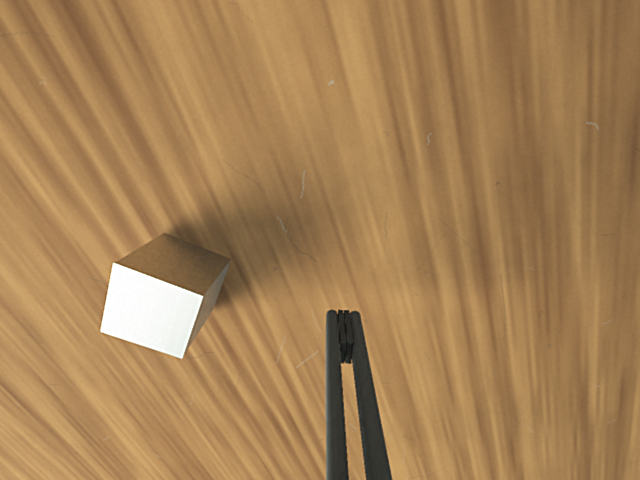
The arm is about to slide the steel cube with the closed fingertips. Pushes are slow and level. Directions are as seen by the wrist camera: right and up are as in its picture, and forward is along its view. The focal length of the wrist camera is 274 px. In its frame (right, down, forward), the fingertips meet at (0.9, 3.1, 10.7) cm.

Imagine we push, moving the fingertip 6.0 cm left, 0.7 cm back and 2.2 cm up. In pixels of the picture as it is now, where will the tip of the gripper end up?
(179, 265)

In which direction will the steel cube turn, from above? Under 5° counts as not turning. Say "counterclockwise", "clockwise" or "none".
counterclockwise
